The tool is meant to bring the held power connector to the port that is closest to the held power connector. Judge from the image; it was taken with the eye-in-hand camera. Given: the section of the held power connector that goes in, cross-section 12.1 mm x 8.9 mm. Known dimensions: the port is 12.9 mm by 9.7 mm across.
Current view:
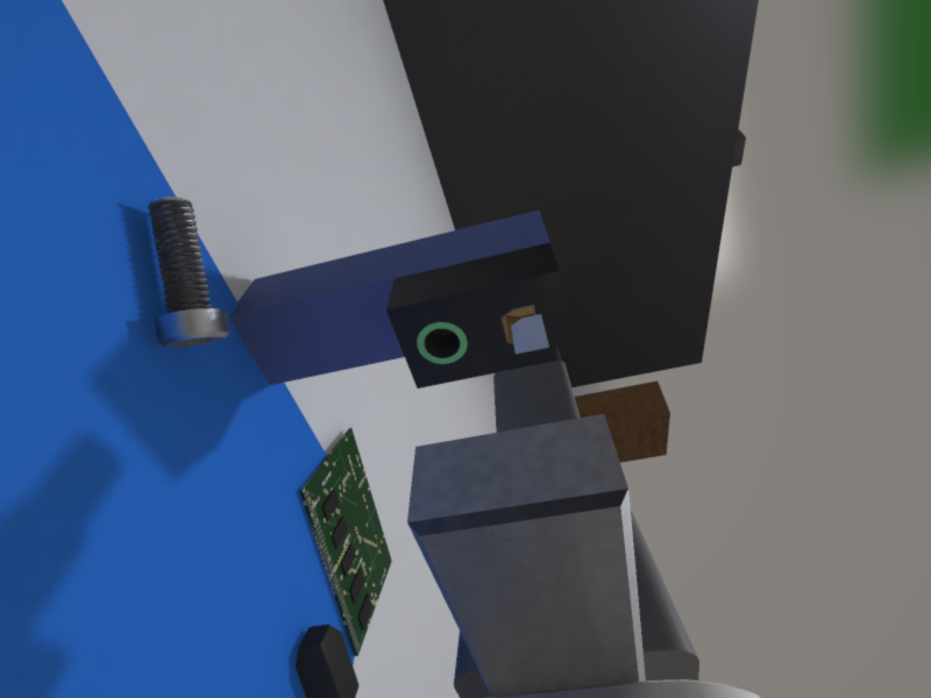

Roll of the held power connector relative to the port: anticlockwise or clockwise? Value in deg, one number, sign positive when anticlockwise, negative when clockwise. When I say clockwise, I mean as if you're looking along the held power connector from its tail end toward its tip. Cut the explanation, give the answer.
-1
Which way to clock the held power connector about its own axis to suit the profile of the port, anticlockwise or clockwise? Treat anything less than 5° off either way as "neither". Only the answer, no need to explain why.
neither
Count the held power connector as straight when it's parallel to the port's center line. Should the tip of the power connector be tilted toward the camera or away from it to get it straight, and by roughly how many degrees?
Away from the camera, 3°
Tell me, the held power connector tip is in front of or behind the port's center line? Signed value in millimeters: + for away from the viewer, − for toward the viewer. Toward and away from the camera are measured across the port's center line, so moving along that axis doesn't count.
-5.1
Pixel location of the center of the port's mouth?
(520, 326)
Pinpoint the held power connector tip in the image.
(528, 333)
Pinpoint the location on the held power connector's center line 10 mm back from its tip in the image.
(533, 355)
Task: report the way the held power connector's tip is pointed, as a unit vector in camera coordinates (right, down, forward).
[-0.02, -0.61, 0.80]
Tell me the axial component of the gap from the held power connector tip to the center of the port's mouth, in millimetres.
12.3 mm
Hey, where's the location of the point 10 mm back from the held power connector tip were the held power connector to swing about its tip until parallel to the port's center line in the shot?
(532, 353)
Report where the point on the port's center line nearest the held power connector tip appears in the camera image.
(524, 349)
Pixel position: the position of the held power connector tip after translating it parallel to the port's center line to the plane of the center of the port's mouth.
(524, 312)
